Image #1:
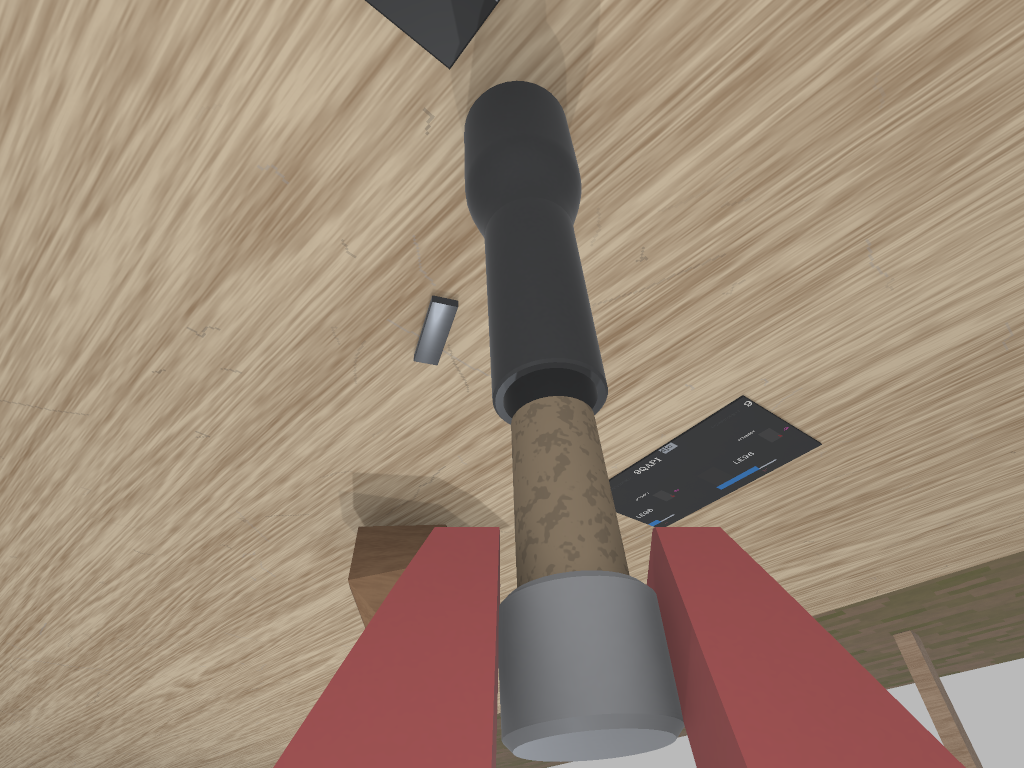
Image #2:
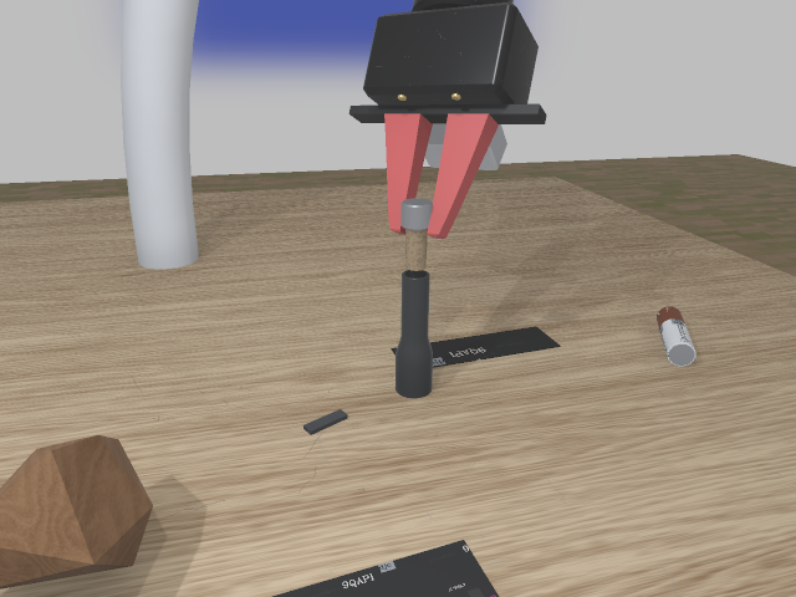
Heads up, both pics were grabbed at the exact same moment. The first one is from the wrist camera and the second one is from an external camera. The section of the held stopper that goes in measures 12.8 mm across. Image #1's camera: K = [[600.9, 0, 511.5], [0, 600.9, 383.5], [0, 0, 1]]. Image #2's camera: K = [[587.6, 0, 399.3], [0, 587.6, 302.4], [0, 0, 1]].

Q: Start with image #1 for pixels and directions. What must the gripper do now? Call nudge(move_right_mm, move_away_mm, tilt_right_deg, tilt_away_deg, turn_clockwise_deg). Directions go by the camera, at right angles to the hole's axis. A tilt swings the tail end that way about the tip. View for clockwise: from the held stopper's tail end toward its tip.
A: nudge(0.1, 0.0, 0, 0, 0)
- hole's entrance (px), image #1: (550, 399)
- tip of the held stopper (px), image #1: (552, 422)
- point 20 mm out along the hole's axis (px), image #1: (566, 525)
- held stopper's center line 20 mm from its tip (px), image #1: (570, 557)
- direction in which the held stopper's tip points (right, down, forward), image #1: [-0.06, -0.76, 0.65]
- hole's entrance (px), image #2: (415, 273)
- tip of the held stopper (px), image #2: (415, 267)
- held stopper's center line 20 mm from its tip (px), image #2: (416, 234)
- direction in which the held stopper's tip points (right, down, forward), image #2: [0.00, 0.91, 0.41]
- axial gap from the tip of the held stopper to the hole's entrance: 0.0041 m
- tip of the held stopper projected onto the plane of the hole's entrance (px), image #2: (415, 273)
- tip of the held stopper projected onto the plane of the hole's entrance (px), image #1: (549, 399)
